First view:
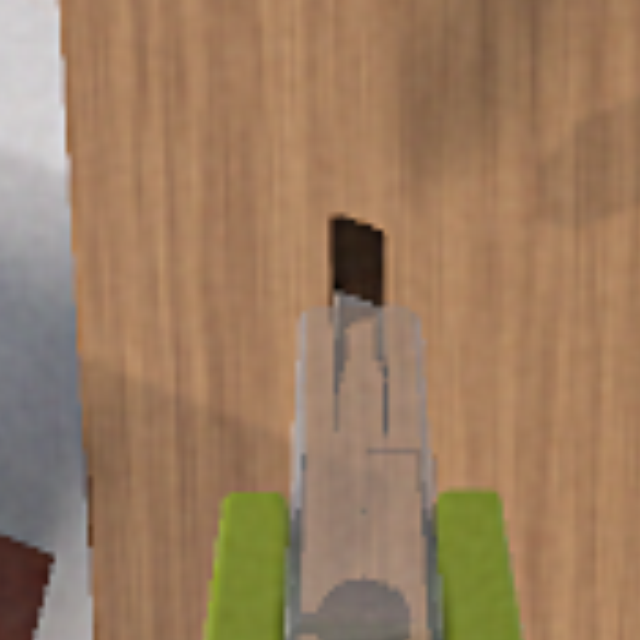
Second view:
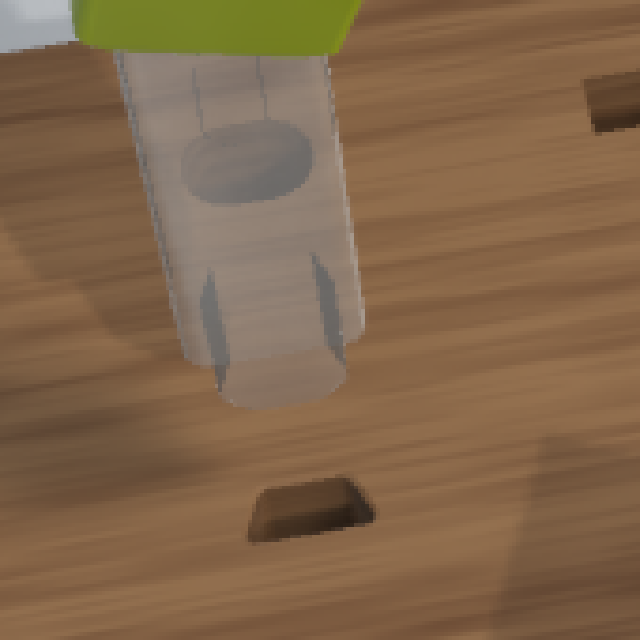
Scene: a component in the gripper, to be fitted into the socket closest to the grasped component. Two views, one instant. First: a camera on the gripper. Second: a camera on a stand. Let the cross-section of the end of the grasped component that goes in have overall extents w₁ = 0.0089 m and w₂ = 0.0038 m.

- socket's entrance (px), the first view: (359,271)
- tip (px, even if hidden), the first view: (360,333)
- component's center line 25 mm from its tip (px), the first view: (361,448)
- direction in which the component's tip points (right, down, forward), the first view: [-0.04, -0.40, 0.91]
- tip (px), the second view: (285,392)
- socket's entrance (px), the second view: (307,505)
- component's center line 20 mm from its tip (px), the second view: (255,231)
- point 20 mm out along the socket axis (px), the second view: (280,363)
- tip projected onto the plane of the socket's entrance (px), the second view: (307,505)
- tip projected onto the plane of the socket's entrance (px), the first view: (359,271)
